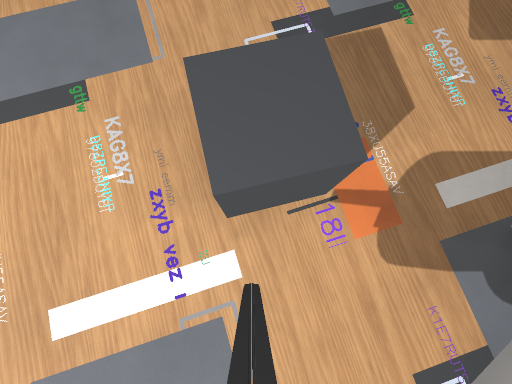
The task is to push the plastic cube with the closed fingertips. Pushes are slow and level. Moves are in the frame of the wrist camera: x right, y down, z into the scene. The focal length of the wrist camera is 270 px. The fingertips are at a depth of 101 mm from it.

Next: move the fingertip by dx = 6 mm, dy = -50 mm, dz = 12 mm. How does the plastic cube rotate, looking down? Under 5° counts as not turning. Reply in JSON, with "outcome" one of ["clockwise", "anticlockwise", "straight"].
{"outcome": "straight"}

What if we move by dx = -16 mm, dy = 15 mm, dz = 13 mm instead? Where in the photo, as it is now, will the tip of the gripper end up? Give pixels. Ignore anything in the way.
[213, 310]

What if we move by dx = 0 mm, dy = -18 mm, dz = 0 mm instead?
[251, 239]

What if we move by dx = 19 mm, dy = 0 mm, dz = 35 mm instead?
[290, 263]

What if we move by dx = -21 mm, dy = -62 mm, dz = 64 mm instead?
[218, 150]

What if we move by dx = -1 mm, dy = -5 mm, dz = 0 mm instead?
[247, 274]

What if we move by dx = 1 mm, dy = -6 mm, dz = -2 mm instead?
[253, 273]

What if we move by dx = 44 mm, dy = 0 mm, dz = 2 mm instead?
[365, 286]
